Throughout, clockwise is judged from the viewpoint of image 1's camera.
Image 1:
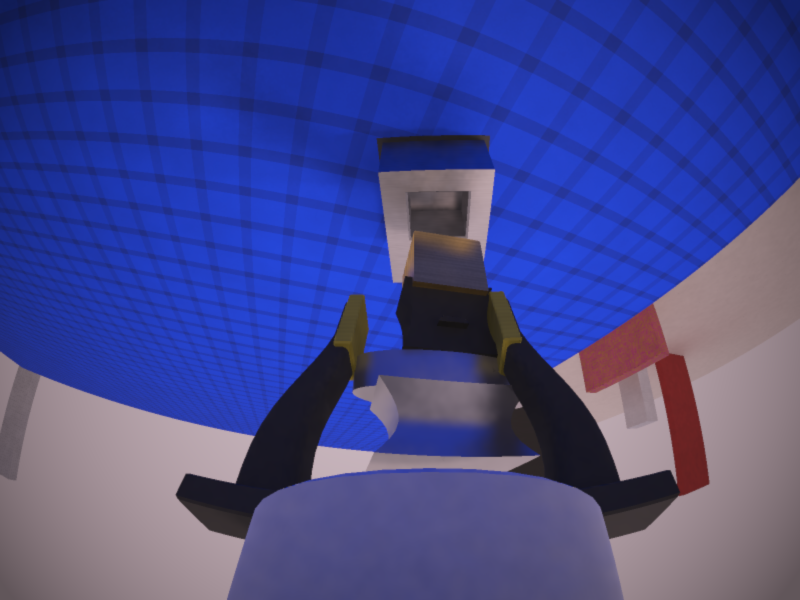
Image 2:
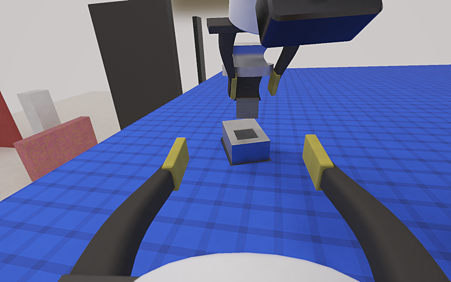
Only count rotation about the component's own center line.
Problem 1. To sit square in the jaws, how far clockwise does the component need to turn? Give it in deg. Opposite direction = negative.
-13

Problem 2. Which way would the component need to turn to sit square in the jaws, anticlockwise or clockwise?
Anticlockwise

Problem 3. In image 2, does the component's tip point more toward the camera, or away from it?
Away
